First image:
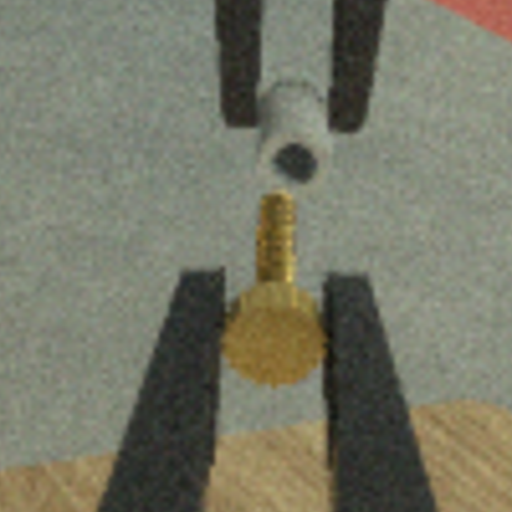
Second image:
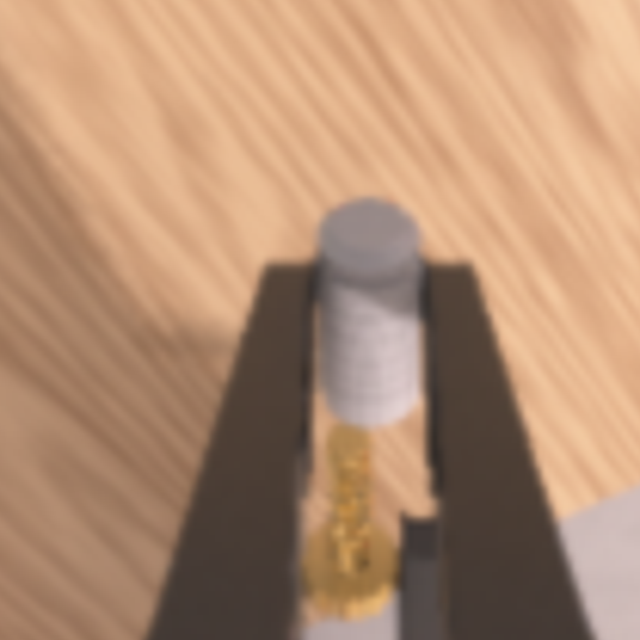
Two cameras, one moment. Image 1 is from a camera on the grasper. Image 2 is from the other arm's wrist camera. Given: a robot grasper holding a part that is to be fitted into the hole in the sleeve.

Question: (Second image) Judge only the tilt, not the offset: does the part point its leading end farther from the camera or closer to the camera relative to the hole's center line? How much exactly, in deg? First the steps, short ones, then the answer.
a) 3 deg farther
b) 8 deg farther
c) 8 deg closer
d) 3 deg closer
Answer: Leading end at [349, 437]
30 mm back along its center line: [350, 571]
If it were straight, that would be at [352, 601]
The difference has a component of 28.7 px farther from the camera
At about 6.79 px/mm, that's 28.7 / 6.79 = 4.2 mm
Its tail end leans asin(4.2 / 30) = 8° that way, so its leading end points closer to the camera
Answer: c
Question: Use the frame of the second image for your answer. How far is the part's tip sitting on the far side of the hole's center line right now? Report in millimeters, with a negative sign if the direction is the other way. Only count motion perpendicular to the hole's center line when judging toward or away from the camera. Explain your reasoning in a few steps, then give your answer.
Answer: The second image: leading end at [349, 437], hole at [369, 390]
The first image: leading end at [277, 206], hole at [294, 165]
Let g be the gap along the axis, d the offset away from the second image's camera, and s the offset to the right in the second image
s ≈ -2.3 mm
In the second image it looks 5.1 mm out along the axis: 0.67 g - 0.74 d - 0.01 s = 5.1
In the first image it looks 5.4 mm out along the axis: 0.36 g + 0.93 d + 0.1 s = 5.4
Solving: g = 10.0 mm, d = 2.2 mm
Answer: 2.2
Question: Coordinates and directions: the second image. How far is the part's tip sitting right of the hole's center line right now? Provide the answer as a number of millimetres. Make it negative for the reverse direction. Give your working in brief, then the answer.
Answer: Leading end at [349, 437], hole at [369, 390]
Gap along the axis ≈ 10.0 mm
Pushed straight in, it lands at [347, 375]
Its miss has a component of 21.7 px left
Scale that way ≈ 9.45 px/mm
Offset = 21.7 / 9.45 = 2.3 mm
Answer: -2.3
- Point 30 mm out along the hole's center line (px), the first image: [298, 255]
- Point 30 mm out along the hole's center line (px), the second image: [371, 565]
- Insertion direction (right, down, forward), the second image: [-0.02, -0.75, -0.67]
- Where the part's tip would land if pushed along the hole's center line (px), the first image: [276, 178]
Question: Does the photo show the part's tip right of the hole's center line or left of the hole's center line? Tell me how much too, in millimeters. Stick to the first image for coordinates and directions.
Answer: Left, 2.5 mm
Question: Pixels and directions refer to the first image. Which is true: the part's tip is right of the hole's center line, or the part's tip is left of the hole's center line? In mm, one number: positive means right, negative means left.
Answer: -2.5
